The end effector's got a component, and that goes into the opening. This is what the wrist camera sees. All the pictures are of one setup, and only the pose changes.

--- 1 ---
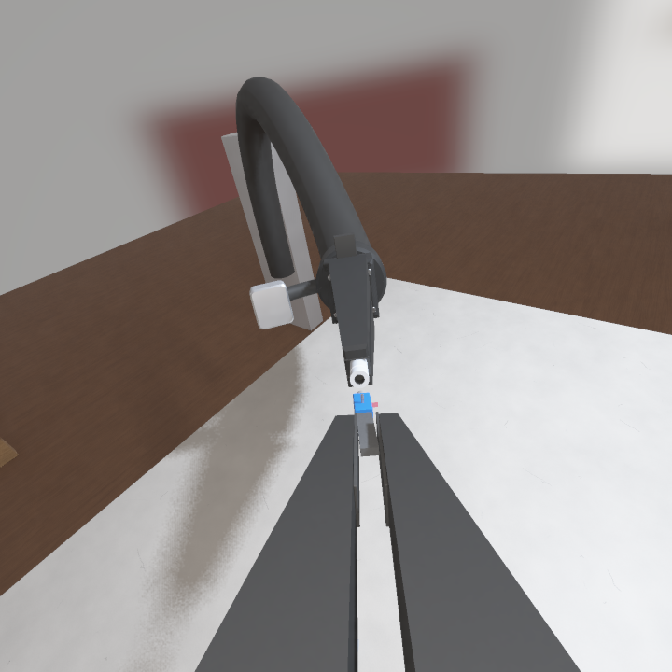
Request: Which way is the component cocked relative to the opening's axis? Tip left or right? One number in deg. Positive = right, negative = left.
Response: -2.4
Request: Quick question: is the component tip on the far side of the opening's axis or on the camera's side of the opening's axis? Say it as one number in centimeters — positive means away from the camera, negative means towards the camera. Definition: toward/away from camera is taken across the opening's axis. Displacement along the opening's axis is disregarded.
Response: 0.4
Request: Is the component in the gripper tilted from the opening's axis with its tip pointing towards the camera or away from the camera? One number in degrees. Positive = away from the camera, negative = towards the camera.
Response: 0.5
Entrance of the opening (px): (359, 379)

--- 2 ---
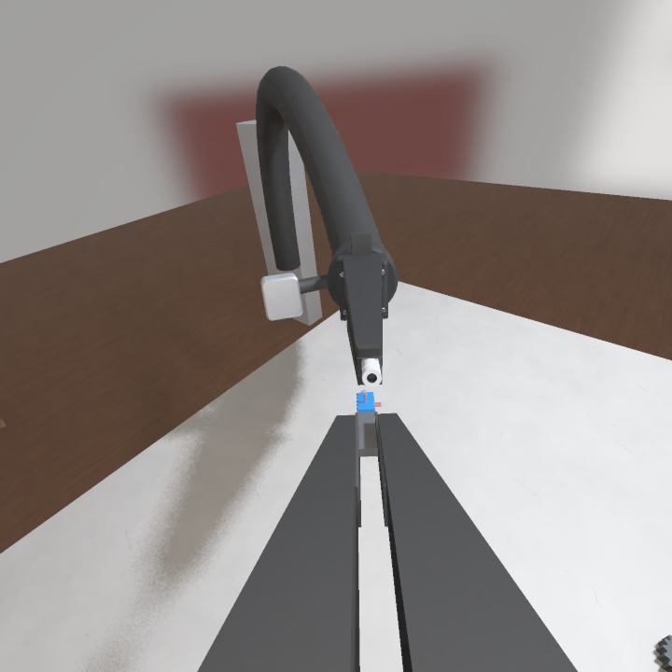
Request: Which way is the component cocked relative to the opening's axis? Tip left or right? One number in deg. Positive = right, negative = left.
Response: 0.0
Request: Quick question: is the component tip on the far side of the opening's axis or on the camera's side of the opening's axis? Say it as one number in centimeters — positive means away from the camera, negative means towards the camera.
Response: 0.3
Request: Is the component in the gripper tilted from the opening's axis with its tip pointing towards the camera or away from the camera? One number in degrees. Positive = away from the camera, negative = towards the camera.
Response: 0.0
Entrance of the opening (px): (371, 378)

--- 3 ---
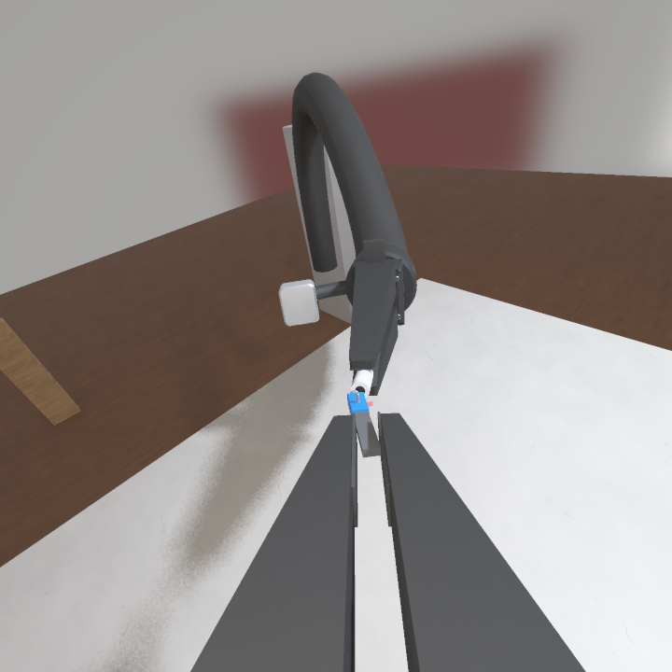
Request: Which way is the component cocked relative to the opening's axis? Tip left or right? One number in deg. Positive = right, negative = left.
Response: -14.7
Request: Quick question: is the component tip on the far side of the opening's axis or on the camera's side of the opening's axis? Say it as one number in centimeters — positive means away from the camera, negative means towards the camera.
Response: -0.3
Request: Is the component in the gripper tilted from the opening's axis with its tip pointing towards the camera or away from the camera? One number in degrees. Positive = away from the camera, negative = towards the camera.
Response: 4.6
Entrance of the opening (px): (360, 390)

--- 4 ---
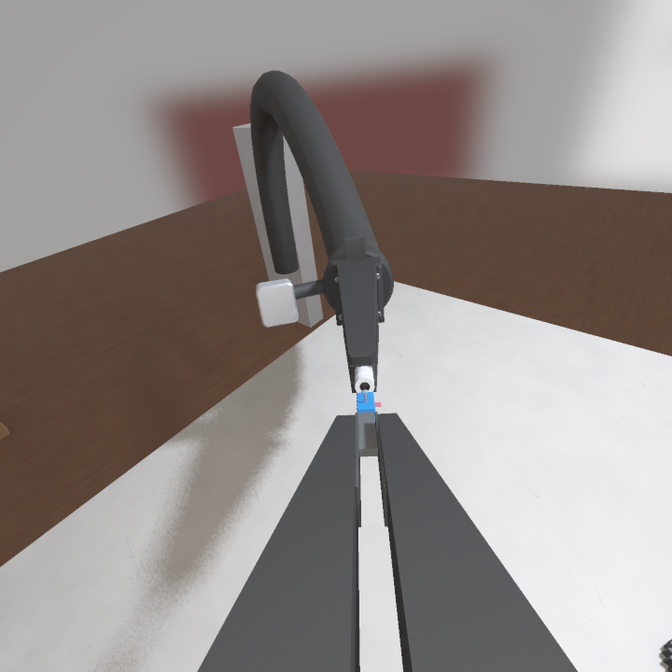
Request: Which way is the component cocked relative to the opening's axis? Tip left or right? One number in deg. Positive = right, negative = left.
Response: 0.0
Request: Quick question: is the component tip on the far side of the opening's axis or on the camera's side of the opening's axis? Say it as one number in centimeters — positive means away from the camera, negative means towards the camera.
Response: 0.0
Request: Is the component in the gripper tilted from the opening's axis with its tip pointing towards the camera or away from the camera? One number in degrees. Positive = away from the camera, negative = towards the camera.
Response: 0.0
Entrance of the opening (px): (364, 386)

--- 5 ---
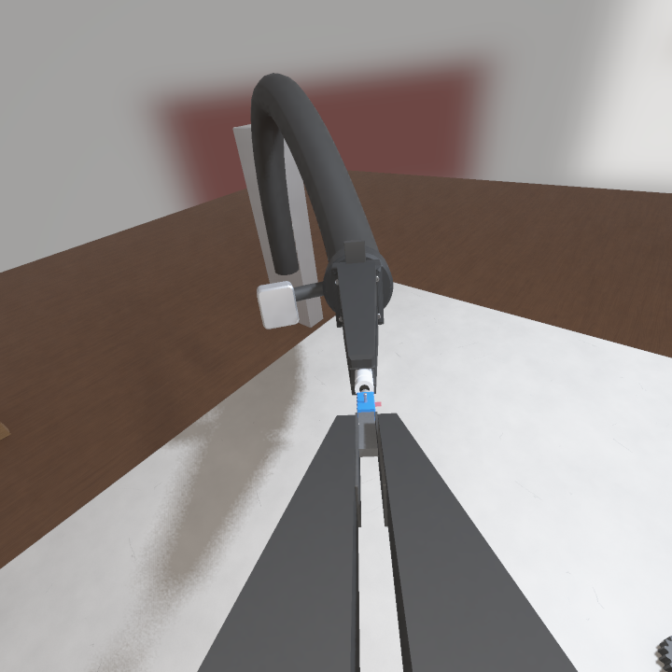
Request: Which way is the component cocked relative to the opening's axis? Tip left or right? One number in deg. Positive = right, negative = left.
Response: 0.1
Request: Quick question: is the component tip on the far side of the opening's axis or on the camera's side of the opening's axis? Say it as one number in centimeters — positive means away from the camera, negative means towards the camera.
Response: -0.3
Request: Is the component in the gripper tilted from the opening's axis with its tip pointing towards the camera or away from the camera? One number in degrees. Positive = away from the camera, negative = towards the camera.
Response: -0.4
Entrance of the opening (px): (364, 389)

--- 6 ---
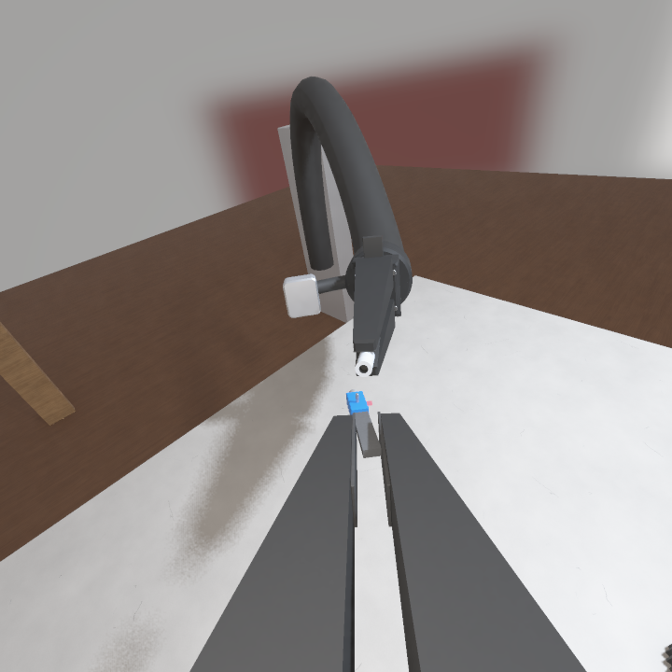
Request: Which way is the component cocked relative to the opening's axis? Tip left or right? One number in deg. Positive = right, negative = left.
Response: -14.8
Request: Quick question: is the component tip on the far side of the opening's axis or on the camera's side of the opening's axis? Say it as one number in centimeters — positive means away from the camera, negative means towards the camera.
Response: 0.0
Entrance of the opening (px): (363, 369)

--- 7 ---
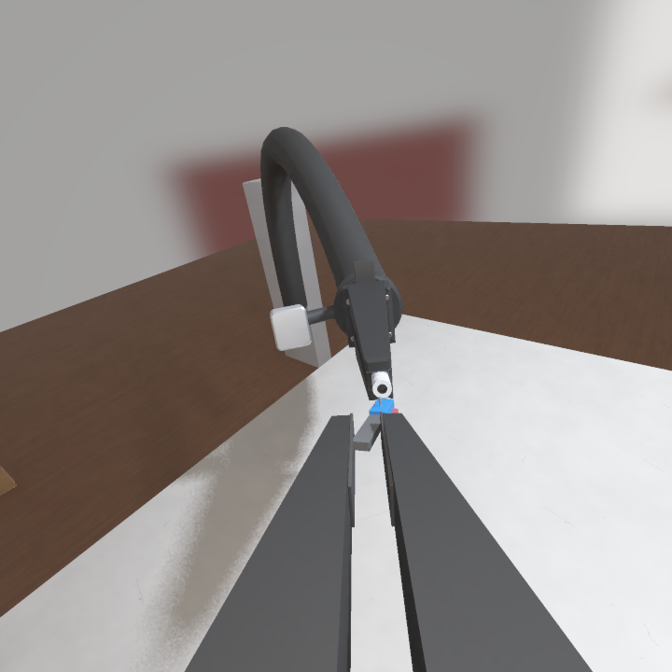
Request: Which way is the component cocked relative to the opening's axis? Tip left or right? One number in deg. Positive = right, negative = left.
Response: 15.7
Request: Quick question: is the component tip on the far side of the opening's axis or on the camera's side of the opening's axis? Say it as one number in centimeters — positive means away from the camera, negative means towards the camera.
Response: 0.3
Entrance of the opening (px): (382, 389)

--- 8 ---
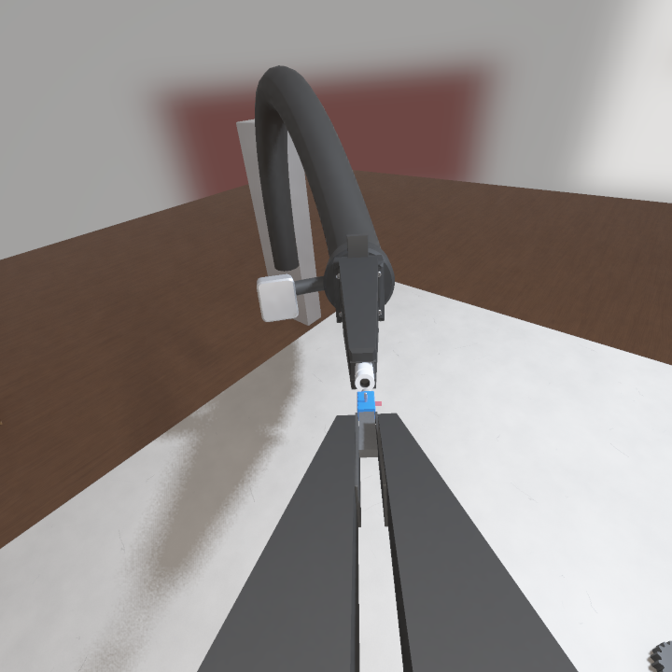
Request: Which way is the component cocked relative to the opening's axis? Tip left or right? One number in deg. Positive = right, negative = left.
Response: 0.4
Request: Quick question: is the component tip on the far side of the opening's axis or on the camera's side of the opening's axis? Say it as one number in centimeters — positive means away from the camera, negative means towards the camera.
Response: 0.1
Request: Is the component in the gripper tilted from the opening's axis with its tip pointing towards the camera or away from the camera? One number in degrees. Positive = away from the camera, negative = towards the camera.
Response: -1.3
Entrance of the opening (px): (364, 383)
